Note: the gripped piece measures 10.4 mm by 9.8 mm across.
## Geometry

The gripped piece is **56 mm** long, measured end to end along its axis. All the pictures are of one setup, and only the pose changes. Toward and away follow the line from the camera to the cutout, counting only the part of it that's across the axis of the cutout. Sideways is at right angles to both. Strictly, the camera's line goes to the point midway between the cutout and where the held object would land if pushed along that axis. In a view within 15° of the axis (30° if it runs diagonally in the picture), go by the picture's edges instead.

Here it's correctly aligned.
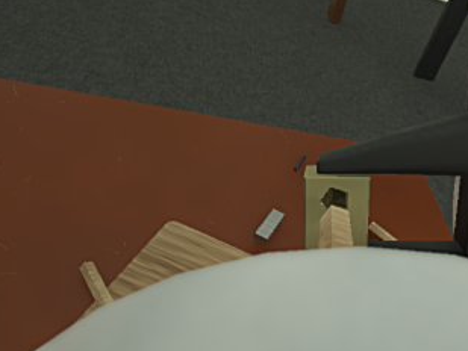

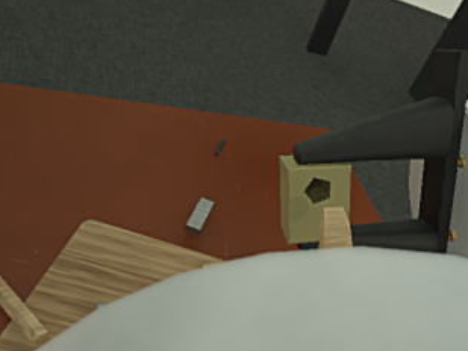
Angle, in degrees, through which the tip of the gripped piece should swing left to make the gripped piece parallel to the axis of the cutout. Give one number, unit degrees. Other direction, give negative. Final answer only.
14
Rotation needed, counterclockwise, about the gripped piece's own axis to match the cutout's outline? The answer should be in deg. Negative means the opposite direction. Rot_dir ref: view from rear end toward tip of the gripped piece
-23
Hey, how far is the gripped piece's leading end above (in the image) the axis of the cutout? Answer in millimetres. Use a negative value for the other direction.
-2.5
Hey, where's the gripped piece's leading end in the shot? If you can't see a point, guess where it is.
[334, 218]

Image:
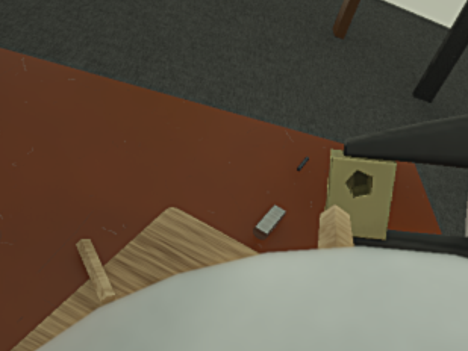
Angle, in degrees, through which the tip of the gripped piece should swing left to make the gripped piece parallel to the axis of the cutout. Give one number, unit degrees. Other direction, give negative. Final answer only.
0
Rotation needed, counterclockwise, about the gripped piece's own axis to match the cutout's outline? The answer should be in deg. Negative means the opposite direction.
13
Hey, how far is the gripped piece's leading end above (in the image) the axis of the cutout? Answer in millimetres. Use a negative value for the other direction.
-7.0
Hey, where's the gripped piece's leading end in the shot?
[334, 218]

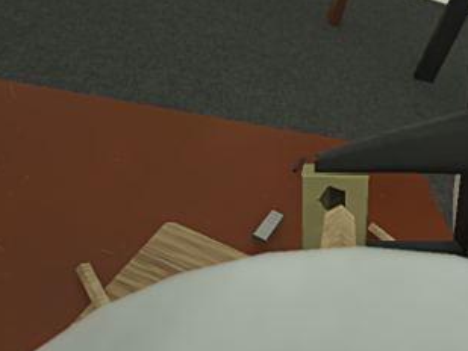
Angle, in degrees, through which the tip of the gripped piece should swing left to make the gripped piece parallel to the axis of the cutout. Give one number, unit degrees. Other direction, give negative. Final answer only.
2
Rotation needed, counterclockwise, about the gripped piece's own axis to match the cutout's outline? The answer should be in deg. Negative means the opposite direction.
25
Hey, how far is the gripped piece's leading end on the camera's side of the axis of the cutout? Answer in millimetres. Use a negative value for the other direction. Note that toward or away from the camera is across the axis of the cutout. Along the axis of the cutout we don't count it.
-1.5
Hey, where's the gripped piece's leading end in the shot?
[339, 219]

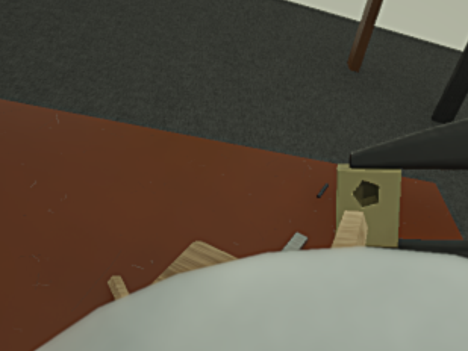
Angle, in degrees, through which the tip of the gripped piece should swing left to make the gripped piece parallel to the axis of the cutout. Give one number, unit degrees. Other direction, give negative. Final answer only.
5
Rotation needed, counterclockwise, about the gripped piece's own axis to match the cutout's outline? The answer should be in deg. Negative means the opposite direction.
-17
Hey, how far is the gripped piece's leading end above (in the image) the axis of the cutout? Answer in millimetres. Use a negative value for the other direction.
-5.7
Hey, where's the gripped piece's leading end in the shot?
[353, 222]

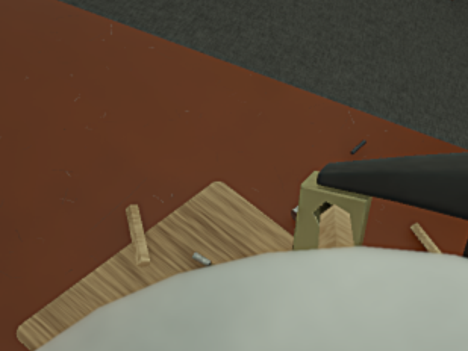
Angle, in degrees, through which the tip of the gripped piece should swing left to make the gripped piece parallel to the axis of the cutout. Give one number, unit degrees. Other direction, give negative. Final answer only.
-10
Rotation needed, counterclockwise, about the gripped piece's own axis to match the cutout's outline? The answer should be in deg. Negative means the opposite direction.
6
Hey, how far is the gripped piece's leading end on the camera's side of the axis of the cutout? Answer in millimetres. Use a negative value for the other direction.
6.3
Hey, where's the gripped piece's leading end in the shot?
[335, 218]

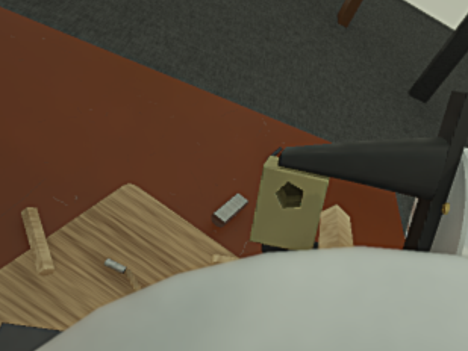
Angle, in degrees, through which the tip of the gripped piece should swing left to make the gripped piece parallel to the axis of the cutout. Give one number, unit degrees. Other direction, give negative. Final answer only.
0
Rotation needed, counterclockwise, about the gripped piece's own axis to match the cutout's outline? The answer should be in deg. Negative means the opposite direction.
15
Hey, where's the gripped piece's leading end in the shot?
[334, 218]

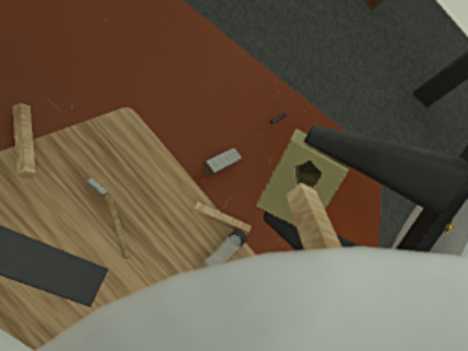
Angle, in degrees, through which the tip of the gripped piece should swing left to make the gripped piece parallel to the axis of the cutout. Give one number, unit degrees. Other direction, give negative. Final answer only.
-18
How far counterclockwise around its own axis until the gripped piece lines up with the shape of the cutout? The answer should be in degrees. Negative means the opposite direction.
-12
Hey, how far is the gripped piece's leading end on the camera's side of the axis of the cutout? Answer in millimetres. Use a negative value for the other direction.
0.4
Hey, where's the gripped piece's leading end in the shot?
[301, 196]
